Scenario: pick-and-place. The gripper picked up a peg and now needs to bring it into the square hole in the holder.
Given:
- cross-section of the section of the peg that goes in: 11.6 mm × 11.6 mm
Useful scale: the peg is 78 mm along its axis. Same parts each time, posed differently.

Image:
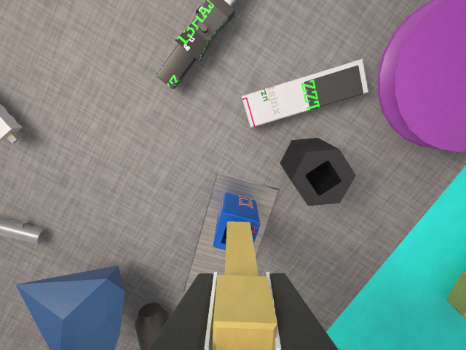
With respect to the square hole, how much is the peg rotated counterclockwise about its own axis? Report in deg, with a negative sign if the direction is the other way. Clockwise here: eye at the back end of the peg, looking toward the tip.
13
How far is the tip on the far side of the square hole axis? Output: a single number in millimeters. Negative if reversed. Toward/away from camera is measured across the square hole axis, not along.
-3.1
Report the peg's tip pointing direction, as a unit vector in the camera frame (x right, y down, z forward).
[0.00, -0.21, 0.98]

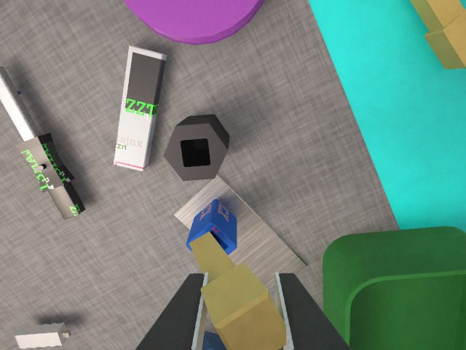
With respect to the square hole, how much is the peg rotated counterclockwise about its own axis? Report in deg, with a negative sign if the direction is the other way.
-18
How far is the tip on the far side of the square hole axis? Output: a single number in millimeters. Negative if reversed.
-4.1
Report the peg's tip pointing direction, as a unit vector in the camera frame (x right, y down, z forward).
[-0.26, -0.06, 0.96]

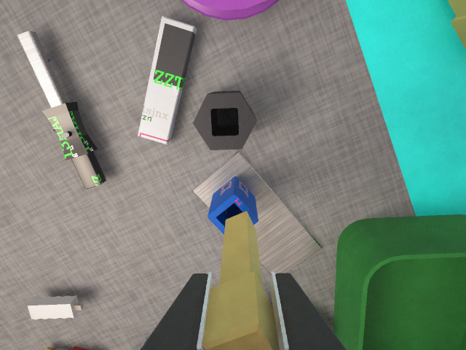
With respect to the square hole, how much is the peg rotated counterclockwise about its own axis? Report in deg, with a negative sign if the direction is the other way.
-16
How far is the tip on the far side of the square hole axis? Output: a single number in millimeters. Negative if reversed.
-1.9
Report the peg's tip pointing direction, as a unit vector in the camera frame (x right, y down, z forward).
[0.02, -0.29, 0.96]
